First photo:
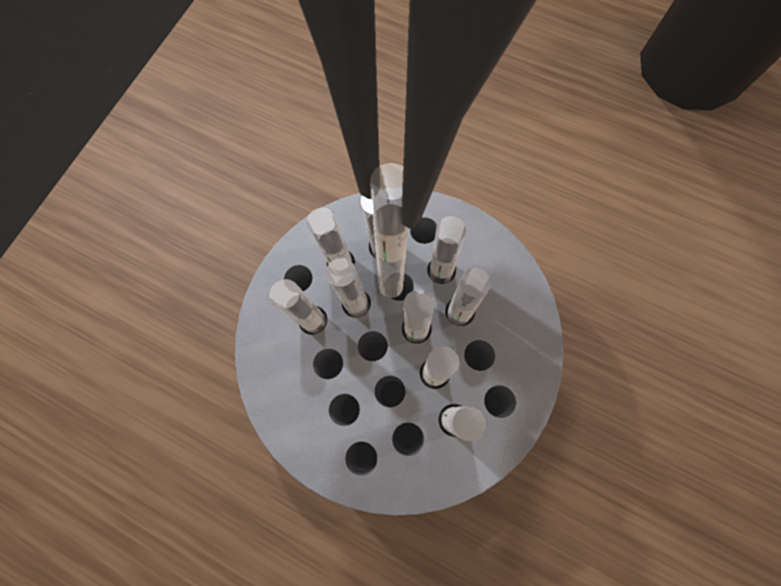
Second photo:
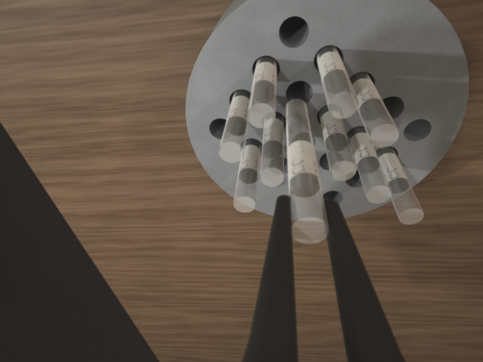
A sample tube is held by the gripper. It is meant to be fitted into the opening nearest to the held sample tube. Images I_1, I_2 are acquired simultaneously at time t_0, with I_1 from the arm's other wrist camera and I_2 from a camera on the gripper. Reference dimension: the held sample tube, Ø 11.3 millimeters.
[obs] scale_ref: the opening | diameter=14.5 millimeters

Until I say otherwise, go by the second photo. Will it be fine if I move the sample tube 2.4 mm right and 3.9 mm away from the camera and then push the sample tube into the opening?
No. That move goes the wrong way. Swing the sample tube's rear end 4° away from the camera, pivoting on its tip. Move the sample tube 2.4 mm right and 3.9 mm toward the camera. Then push it straight in.
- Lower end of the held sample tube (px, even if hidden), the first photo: x=390, y=287
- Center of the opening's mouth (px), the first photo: x=399, y=286
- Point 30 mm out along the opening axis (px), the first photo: x=397, y=267
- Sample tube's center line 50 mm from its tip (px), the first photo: x=390, y=244
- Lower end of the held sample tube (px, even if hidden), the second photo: x=295, y=107
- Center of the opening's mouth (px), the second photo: x=299, y=93
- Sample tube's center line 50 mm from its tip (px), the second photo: x=301, y=157
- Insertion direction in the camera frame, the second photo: [0.09, -0.63, 0.77]
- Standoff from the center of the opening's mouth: 8.6 mm
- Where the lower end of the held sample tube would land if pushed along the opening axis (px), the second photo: x=295, y=100
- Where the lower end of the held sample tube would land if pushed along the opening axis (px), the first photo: x=391, y=291
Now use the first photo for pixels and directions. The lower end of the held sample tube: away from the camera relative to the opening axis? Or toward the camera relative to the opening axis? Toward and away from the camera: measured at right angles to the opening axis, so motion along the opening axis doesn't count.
Toward
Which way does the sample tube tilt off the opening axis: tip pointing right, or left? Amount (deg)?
Left, 3°
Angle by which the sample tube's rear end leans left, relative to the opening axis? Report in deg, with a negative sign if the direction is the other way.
-3
